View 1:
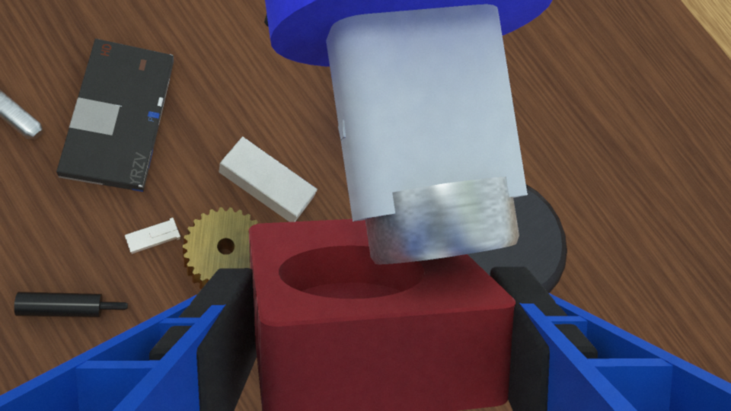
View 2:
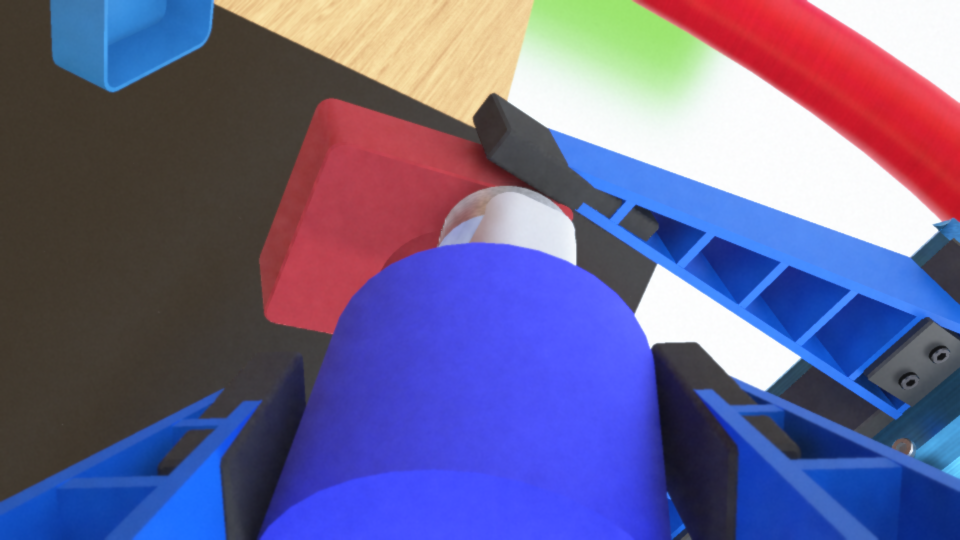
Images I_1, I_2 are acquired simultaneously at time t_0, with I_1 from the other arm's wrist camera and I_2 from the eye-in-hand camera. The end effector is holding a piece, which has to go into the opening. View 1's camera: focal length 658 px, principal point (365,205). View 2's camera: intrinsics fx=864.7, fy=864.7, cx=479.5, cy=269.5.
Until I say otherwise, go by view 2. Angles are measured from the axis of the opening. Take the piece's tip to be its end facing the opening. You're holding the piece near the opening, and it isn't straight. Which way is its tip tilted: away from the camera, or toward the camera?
away
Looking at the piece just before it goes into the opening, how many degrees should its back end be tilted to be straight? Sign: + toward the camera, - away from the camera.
-10°
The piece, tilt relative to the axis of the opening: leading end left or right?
Right
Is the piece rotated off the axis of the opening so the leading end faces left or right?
Right
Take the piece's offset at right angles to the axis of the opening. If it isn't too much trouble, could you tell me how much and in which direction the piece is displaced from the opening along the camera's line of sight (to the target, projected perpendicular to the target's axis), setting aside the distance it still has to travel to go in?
6 mm toward the camera
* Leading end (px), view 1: (445,253)
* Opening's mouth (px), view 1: (351,269)
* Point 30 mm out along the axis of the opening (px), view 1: (352,78)
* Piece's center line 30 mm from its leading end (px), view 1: (415,62)
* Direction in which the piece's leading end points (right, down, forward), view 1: [0.15, 0.99, -0.04]
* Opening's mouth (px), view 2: (441,284)
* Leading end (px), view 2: (507,242)
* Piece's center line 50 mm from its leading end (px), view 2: (480,458)
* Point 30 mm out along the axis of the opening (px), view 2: (484,403)
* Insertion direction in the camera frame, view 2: [-0.25, -0.58, 0.78]
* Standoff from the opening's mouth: 0.004 m
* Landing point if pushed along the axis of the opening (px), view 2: (501,230)
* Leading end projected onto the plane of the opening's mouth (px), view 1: (444,276)
